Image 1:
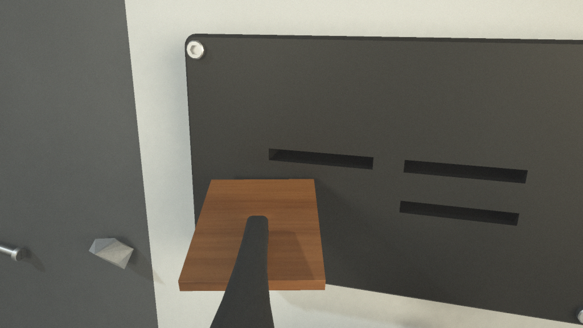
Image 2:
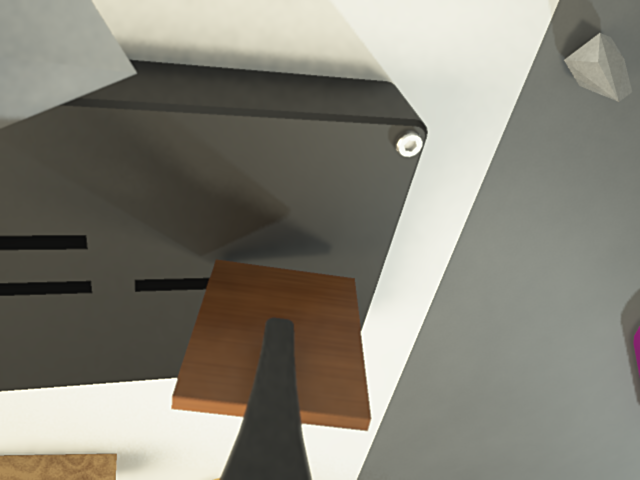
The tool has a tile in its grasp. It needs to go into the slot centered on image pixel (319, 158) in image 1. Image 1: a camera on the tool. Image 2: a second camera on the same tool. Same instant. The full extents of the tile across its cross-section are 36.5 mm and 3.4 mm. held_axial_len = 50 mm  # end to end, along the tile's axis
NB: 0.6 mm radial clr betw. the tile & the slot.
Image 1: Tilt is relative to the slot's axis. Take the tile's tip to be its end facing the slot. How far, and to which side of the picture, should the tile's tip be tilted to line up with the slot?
14° to the right

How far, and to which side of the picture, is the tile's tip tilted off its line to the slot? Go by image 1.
14° to the left

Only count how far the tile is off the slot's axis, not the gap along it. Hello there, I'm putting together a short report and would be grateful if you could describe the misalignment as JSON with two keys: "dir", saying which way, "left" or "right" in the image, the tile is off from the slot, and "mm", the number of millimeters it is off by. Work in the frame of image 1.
{"dir": "left", "mm": 19.1}

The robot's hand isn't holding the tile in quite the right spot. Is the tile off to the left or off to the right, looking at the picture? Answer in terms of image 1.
It's off to the left.

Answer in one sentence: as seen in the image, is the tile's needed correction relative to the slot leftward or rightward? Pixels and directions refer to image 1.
Its needed correction is rightward.

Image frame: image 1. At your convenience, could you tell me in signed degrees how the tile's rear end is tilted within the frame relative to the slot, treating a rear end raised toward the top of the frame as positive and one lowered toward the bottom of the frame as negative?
-11°

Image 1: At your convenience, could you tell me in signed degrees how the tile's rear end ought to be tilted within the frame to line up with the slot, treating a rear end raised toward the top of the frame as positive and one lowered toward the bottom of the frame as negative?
+11°

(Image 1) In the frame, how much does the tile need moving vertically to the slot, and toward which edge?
8.6 mm, toward the top edge

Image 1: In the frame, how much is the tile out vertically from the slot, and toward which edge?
8.6 mm, toward the bottom edge
